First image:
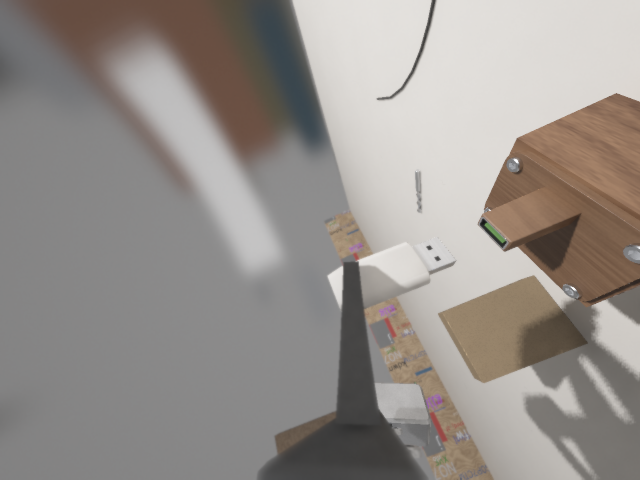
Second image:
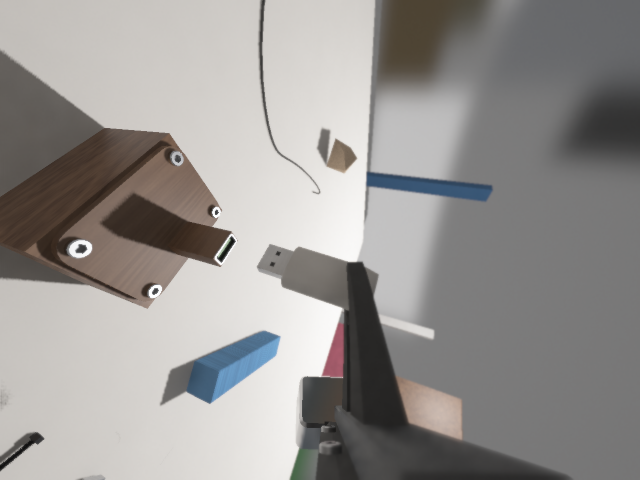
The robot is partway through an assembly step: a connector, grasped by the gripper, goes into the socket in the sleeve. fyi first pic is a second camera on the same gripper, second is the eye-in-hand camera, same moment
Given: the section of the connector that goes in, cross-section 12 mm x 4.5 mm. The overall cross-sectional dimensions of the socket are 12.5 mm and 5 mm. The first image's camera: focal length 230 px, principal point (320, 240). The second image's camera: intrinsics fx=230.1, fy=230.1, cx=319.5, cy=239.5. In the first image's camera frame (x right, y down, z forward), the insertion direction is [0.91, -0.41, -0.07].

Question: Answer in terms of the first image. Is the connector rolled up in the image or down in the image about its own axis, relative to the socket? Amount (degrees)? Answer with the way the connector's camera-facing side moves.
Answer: 0 deg

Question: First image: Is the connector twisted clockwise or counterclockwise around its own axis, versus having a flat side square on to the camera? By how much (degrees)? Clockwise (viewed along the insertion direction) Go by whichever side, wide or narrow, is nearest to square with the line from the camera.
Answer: counterclockwise, 22 deg

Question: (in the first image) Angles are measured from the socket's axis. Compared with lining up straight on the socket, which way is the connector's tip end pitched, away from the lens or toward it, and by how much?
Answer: Away from the lens, 7°

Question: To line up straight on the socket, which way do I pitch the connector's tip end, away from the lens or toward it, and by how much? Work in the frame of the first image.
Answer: Toward the lens, 7°

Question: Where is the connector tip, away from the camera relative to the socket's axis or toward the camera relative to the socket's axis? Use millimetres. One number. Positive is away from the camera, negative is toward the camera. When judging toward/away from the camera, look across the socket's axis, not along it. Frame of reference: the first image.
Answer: 0.0
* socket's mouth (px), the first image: (492, 232)
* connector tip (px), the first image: (445, 250)
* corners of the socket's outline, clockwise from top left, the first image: (482, 217), (507, 241), (502, 248), (479, 224)
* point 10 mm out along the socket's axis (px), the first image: (468, 243)
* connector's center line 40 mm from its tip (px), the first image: (351, 287)
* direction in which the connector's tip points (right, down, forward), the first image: [0.93, -0.35, 0.04]
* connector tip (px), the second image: (264, 257)
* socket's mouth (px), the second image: (226, 249)
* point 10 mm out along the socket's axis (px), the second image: (245, 253)
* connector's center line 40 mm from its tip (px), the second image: (356, 287)
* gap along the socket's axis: 19.0 mm
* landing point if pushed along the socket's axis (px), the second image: (227, 248)
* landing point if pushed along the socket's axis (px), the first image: (491, 231)
